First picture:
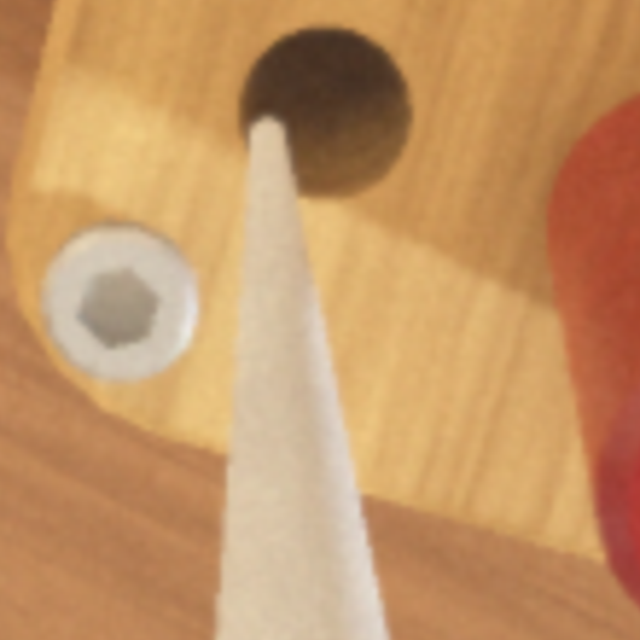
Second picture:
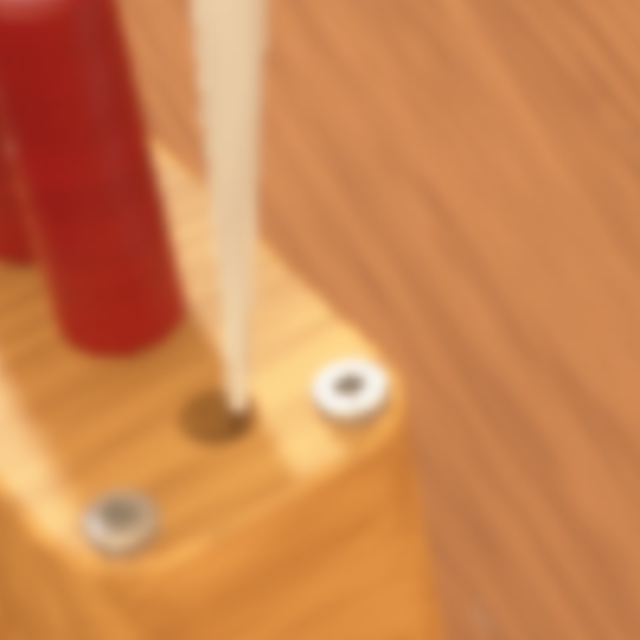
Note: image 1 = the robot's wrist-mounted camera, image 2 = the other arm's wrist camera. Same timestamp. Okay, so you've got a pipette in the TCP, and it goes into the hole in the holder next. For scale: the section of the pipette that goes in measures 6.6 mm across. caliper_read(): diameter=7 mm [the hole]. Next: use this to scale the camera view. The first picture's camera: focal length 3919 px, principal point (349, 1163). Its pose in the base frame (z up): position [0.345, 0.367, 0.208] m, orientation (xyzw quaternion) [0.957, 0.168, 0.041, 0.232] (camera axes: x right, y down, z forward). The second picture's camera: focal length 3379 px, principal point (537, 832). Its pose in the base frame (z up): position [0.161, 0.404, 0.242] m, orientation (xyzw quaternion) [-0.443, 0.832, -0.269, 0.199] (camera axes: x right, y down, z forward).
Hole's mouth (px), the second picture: (218, 416)

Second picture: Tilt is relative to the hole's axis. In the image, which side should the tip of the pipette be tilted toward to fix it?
Right

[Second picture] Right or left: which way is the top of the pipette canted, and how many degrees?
Right, 10 degrees
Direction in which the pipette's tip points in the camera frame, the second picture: [-0.03, 0.79, 0.61]
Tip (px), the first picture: (267, 134)
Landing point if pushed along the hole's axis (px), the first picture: (268, 123)

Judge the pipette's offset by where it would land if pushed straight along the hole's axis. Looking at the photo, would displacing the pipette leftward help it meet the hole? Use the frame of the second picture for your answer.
Yes

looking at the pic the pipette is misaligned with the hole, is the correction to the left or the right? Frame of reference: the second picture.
to the left
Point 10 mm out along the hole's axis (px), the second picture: (198, 327)
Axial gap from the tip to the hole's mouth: 2.0 mm
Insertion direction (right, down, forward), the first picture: [0.00, -0.46, 0.89]
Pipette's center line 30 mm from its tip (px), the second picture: (230, 68)
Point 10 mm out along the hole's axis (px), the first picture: (323, 171)
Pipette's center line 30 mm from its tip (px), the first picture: (295, 554)

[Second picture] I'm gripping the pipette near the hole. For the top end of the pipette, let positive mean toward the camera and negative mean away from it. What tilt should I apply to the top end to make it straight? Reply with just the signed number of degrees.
12

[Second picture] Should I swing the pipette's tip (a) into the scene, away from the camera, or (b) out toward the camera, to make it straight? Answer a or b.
a
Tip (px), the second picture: (238, 406)
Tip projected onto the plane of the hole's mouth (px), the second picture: (242, 424)

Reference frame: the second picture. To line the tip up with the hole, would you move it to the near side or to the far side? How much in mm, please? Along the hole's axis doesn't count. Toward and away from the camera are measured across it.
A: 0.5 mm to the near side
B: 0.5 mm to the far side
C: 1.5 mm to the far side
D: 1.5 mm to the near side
C

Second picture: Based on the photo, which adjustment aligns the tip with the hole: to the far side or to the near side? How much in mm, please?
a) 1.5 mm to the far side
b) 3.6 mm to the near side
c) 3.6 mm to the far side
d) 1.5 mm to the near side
a
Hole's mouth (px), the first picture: (325, 114)

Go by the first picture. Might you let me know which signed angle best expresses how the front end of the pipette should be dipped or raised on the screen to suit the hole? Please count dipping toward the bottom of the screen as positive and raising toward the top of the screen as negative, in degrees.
+15°

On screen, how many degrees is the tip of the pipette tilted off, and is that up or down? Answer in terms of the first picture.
15°, up
